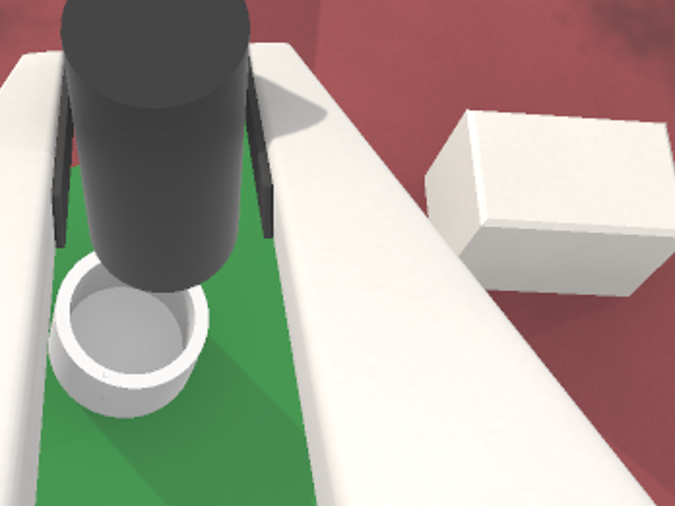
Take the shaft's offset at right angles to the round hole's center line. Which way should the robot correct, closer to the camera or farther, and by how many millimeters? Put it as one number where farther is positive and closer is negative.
+6.4 mm
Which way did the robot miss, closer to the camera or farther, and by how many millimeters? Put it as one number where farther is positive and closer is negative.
-6.4 mm
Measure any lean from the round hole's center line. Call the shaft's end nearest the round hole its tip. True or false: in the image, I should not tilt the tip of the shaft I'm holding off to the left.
False
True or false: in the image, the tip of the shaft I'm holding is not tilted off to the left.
True
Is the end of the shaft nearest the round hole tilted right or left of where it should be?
right
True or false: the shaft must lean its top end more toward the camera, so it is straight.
False
